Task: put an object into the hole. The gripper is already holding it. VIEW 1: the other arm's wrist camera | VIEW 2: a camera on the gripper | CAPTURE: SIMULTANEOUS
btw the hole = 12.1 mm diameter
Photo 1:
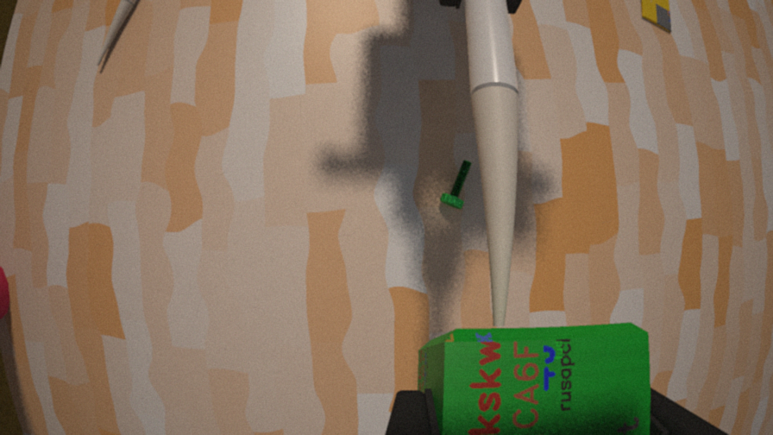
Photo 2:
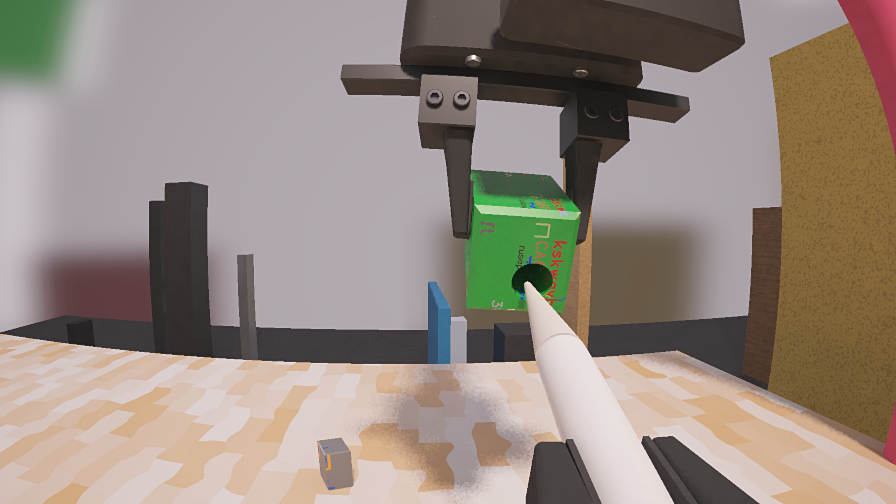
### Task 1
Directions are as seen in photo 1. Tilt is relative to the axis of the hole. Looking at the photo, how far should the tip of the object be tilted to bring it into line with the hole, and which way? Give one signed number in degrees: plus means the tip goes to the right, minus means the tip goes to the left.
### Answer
3°

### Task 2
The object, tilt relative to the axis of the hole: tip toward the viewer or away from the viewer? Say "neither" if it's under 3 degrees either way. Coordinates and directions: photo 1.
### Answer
away
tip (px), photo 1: (498, 326)
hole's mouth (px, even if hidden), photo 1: (489, 338)
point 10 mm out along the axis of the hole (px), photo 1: (488, 283)
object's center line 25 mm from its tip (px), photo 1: (499, 189)
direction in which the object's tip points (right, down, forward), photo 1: [-0.05, 0.98, -0.20]
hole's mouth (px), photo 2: (532, 282)
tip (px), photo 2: (527, 285)
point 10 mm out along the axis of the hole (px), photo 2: (537, 299)
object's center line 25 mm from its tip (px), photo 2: (543, 318)
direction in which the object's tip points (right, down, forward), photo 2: [0.02, -0.24, 0.97]
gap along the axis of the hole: 2 mm
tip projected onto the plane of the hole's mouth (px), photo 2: (526, 281)
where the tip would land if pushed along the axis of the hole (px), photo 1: (498, 337)
